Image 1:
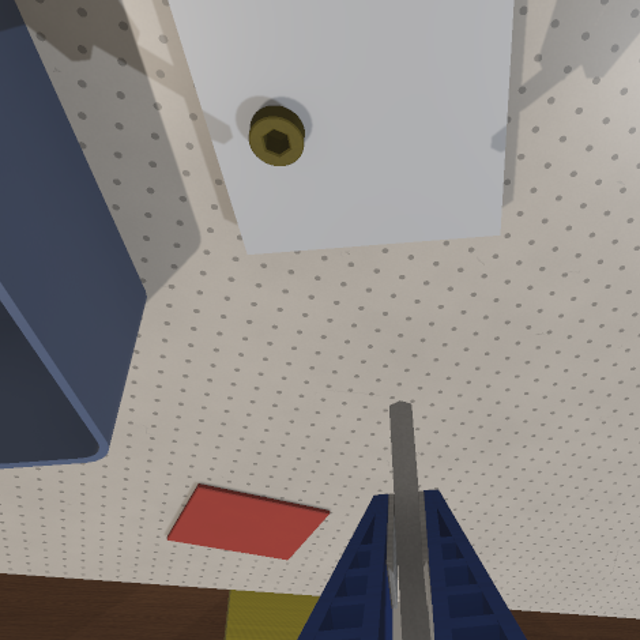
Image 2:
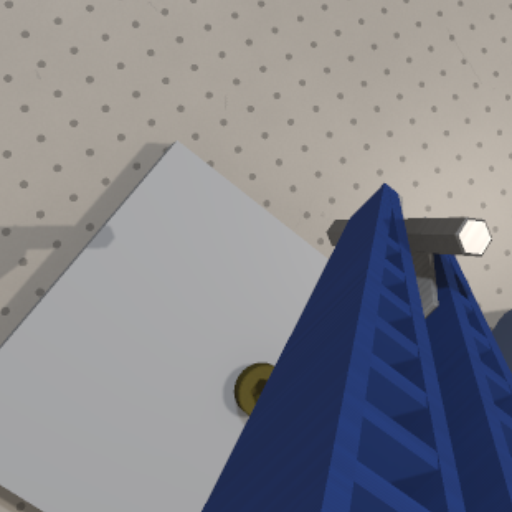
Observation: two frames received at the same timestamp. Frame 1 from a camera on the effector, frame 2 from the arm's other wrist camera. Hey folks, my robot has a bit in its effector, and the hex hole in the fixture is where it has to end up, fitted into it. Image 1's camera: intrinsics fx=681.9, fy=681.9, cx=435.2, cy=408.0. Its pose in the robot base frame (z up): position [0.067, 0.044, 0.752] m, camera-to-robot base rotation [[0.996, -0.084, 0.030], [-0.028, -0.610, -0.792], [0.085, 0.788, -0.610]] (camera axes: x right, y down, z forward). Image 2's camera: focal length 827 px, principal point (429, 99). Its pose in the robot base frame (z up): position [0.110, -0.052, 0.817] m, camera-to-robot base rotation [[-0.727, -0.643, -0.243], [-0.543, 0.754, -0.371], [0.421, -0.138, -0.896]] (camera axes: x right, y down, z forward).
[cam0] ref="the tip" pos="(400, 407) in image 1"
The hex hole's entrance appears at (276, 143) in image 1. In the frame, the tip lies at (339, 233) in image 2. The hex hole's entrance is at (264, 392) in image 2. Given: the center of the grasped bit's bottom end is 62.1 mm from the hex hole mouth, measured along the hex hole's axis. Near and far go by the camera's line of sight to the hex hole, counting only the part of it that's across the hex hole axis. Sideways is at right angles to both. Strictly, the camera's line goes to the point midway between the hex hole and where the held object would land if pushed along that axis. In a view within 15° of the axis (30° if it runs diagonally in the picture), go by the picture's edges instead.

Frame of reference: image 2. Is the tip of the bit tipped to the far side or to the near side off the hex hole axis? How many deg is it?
0 degrees
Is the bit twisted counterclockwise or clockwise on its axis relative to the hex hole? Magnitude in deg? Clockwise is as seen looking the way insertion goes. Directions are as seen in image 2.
counterclockwise, 1 degree
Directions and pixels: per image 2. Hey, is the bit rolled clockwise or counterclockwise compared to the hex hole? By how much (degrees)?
counterclockwise, 1 degree
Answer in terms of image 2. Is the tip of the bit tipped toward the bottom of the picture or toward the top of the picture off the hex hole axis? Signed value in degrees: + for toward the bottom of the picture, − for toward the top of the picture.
0
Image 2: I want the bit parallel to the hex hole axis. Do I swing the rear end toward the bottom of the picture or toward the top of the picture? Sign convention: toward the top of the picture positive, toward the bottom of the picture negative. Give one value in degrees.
0
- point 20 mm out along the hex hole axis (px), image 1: (271, 189)
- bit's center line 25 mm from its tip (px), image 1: (406, 498)
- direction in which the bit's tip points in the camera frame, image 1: [-0.09, -0.79, 0.61]
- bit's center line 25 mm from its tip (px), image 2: (384, 234)
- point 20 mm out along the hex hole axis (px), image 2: (284, 407)
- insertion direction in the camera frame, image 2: [-0.42, 0.14, 0.90]
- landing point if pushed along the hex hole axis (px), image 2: (266, 231)
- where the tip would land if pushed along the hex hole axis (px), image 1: (389, 241)
